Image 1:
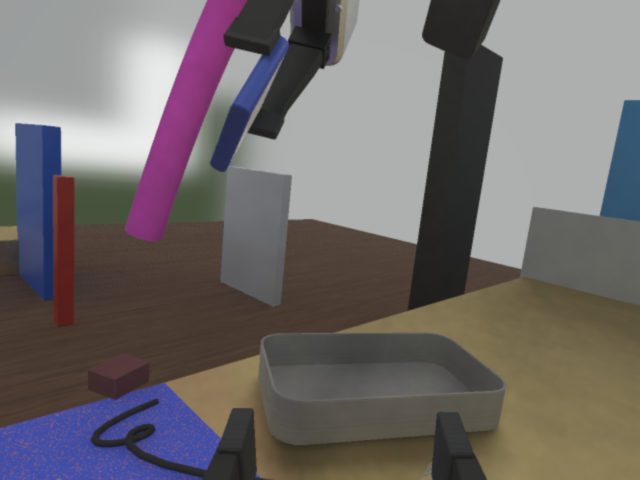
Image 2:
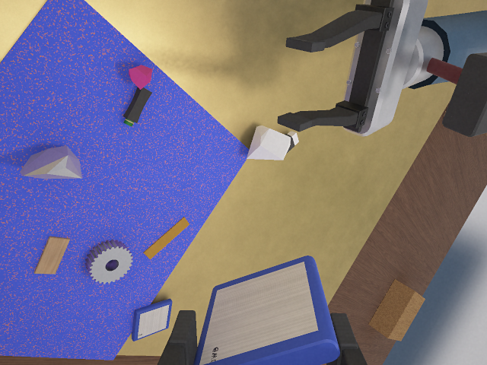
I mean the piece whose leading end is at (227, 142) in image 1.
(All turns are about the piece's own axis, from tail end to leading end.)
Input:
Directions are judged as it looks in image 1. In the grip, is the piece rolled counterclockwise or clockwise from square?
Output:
Clockwise
